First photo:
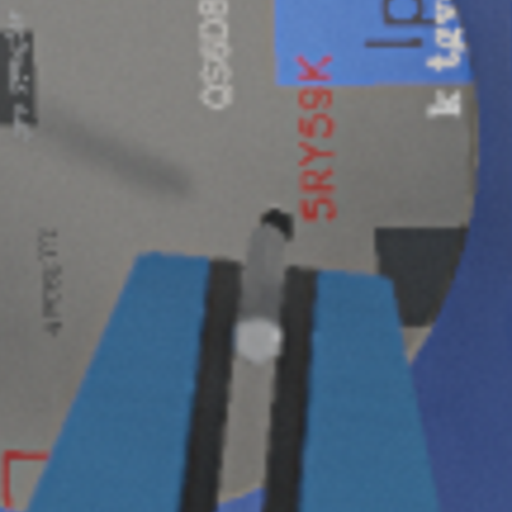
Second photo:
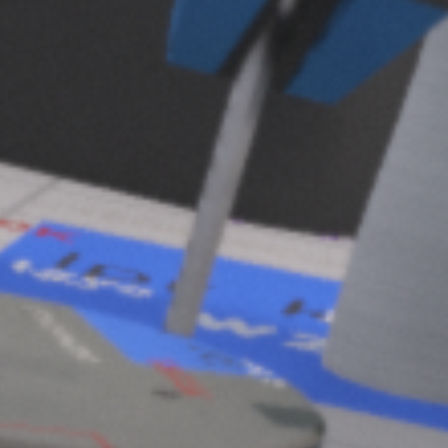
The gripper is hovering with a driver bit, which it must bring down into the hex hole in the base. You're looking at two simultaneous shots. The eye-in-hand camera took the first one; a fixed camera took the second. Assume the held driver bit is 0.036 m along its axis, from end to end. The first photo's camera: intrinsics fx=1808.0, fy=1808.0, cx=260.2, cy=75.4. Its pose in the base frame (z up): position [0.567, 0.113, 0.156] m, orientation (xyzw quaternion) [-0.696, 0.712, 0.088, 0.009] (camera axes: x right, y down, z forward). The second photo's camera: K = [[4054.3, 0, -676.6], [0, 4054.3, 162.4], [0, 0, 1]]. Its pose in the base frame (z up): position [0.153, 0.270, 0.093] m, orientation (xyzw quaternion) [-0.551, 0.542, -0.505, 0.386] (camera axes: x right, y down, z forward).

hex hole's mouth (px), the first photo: x=274, y=227
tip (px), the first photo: x=266, y=241
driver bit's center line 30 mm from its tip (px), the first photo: x=258, y=321
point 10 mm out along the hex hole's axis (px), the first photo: x=259, y=251
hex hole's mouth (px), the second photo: x=165, y=393
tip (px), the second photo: x=177, y=333
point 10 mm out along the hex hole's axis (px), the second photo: x=183, y=297
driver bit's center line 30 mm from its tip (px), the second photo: x=262, y=46
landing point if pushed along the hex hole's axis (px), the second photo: x=166, y=393
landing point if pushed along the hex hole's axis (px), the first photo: x=276, y=227
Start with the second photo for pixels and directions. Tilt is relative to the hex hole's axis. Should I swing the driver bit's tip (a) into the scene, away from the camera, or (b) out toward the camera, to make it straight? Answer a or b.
a
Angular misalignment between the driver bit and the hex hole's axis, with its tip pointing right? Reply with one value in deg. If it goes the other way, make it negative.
-5.8
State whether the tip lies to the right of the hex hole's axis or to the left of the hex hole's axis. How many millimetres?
right, 0.1 mm
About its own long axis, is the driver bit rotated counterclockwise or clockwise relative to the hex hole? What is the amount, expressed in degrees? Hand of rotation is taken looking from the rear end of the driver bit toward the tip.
Hard to tell from this view: somewhere between 13.0° clockwise and 18.0° counterclockwise. I'd look again from closer, or from another side.
